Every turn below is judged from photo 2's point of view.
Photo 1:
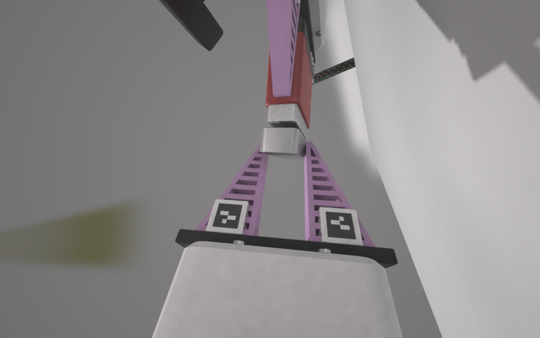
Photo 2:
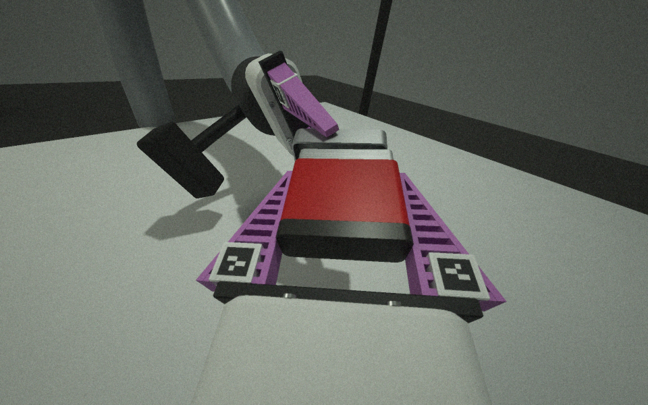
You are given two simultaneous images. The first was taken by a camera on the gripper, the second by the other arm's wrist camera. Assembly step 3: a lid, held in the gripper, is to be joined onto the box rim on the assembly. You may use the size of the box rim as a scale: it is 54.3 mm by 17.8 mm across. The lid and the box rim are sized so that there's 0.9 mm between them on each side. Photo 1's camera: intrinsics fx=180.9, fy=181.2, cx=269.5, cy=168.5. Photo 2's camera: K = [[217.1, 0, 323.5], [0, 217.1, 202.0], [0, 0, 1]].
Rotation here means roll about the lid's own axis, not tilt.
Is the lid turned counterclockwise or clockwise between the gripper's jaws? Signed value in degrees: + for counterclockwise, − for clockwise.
-13
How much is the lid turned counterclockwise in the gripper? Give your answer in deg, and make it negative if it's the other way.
-13
